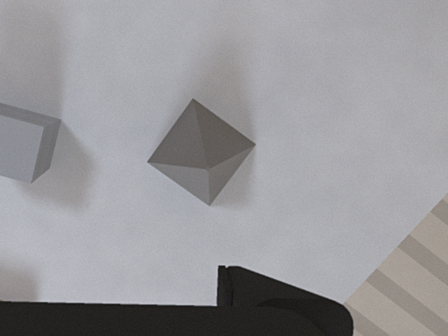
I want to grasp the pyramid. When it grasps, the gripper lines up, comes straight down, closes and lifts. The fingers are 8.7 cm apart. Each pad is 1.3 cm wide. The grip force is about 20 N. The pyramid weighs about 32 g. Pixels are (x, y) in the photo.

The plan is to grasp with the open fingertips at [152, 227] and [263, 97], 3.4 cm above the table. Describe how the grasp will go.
It's held firmly, and lifts cleanly.
